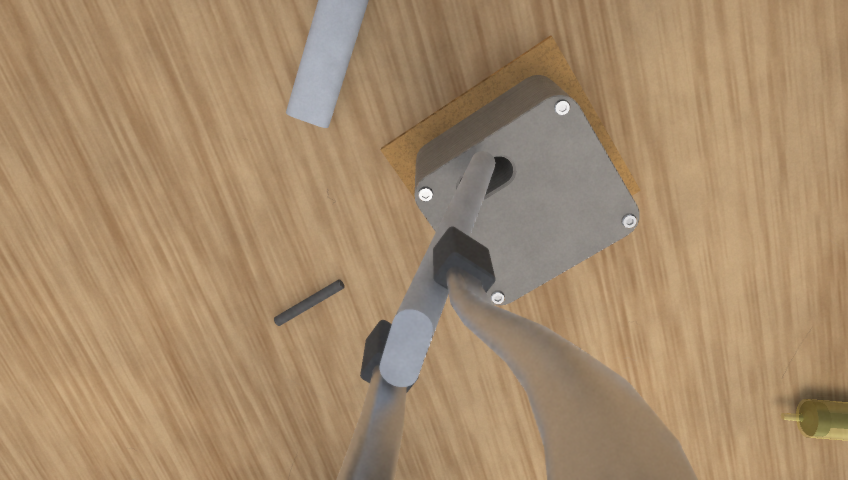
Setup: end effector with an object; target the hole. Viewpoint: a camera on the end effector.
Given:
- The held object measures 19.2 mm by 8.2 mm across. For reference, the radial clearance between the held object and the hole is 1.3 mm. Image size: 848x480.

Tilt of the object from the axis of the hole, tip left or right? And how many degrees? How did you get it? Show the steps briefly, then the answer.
Tip at [478, 177]
50 mm back along its center line: [452, 237]
If it were straight, that would be at [491, 230]
The difference has a component of 39.6 px left
At about 3.7 px/mm, that's 39.6 / 3.7 = 10.7 mm
Its rear end leans asin(10.7 / 50) = 12° that way, so its tip points right
=> Right, 12°

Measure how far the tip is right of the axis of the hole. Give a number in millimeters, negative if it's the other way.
-2.5

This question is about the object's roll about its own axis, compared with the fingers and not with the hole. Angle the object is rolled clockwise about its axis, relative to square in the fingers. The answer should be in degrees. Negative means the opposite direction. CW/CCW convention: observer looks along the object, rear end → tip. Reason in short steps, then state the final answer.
Across its tip, its midline runs from [466, 173] to [489, 181]
Square in the fingers, that would run from [468, 170] to [488, 184]
So it's rolled about 18° counterclockwise
=> -18

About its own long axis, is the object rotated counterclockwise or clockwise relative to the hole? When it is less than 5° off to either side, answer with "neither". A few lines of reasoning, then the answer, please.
Across its tip, its midline runs from [466, 173] to [489, 181]
Matched to the hole, that would run from [471, 167] to [484, 187]
So it's rolled about 41° counterclockwise
=> Counterclockwise

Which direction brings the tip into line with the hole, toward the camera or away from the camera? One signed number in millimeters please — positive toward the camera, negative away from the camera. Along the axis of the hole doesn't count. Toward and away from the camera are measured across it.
-8.0
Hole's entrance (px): [486, 179]
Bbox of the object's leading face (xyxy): [461, 151, 495, 203]
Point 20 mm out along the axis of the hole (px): [490, 196]
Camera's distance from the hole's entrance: 25.4 cm
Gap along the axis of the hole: 21.1 mm
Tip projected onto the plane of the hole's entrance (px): [473, 161]
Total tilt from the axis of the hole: 12°
